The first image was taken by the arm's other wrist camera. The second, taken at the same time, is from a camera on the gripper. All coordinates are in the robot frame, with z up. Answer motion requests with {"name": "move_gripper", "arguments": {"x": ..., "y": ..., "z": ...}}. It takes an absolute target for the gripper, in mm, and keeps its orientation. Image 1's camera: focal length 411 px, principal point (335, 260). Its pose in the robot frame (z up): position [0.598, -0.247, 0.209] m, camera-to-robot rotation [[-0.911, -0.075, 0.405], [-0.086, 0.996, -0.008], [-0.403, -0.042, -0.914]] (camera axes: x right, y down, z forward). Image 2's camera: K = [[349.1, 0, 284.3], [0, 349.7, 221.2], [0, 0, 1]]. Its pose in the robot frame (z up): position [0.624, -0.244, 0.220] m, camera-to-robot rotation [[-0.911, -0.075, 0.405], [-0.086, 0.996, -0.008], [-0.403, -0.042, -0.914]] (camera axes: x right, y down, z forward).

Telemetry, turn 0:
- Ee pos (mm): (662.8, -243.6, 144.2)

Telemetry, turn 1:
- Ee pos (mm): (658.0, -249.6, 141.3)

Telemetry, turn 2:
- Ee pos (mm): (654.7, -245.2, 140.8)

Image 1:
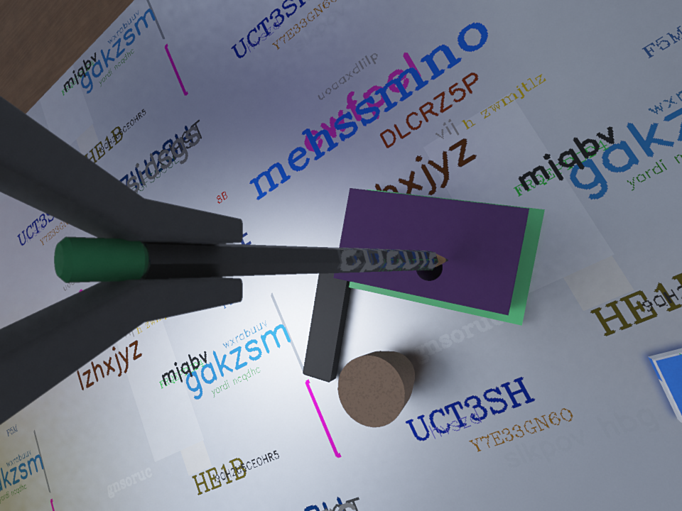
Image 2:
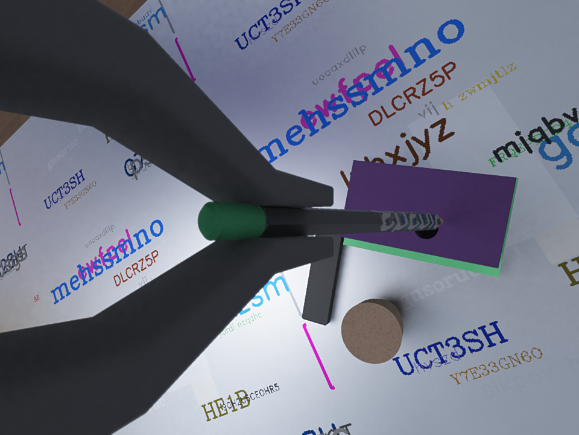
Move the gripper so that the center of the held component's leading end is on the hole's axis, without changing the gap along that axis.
{"name": "move_gripper", "arguments": {"x": 661.7, "y": -241.8, "z": 140.8}}

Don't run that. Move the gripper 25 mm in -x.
{"name": "move_gripper", "arguments": {"x": 629.7, "y": -245.2, "z": 140.8}}
